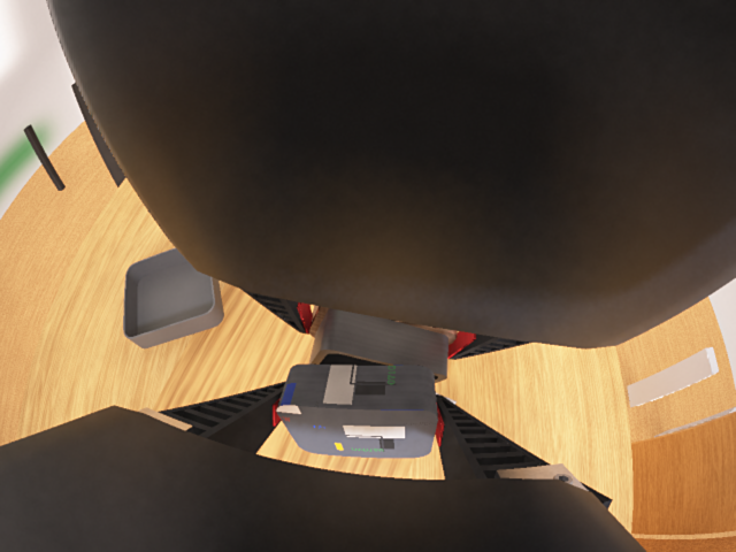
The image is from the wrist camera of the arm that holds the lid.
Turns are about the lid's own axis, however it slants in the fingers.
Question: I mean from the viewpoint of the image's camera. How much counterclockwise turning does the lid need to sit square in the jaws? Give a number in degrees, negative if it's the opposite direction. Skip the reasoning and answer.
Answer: -5

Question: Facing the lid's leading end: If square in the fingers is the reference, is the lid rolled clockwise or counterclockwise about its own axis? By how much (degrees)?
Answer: 5 deg clockwise

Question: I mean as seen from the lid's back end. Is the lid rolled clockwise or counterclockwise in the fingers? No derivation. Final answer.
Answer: Counterclockwise

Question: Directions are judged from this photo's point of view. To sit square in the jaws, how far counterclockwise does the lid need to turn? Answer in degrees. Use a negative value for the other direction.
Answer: -5
